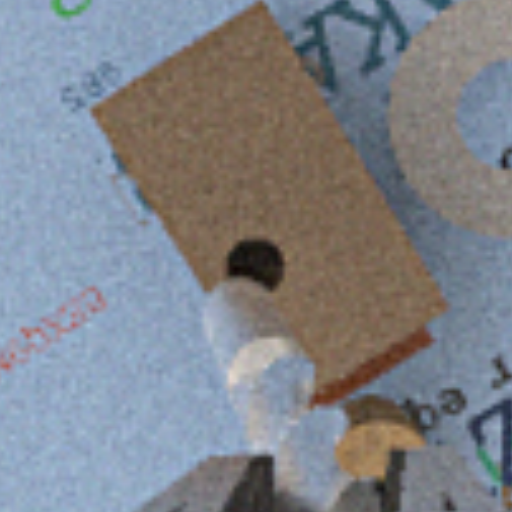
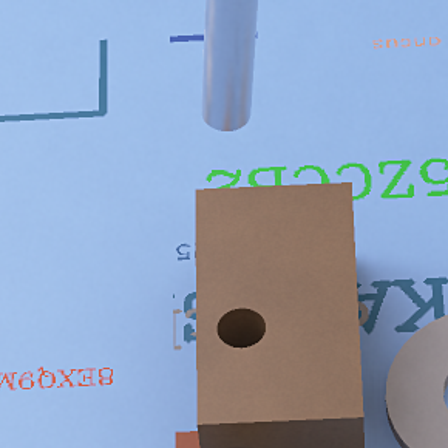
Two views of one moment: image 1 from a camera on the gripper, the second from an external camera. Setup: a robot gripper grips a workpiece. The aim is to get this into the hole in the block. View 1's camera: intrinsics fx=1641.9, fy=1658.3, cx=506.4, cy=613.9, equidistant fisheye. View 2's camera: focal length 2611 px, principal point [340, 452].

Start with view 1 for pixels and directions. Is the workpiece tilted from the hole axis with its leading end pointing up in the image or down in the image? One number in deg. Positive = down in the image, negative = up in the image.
1.0
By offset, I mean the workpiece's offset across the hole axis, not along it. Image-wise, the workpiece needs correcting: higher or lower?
Lower
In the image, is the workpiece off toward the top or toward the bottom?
Top
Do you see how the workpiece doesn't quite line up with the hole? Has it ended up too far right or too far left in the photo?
It's ended up too far left.
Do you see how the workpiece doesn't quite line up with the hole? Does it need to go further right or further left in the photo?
It needs to go further right.
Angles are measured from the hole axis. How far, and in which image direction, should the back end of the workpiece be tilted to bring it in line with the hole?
5.7° to the left
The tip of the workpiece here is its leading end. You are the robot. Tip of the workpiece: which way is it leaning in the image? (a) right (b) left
b
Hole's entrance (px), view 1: [254, 267]
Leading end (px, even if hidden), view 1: [238, 313]
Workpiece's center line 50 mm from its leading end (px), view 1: [268, 377]
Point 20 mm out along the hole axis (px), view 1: [253, 283]
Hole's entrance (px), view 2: [241, 328]
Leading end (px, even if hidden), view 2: [225, 115]
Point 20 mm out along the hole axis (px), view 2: [236, 279]
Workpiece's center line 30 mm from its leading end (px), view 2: [230, 28]
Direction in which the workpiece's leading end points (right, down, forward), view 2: [-0.07, 0.52, 0.85]
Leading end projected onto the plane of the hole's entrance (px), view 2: [244, 311]
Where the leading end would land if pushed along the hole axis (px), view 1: [245, 244]
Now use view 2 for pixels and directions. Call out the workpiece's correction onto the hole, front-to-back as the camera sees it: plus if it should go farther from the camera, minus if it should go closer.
-5 mm
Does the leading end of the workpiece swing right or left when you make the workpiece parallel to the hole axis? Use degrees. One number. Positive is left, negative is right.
-5.3
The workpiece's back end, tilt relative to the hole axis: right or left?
Right
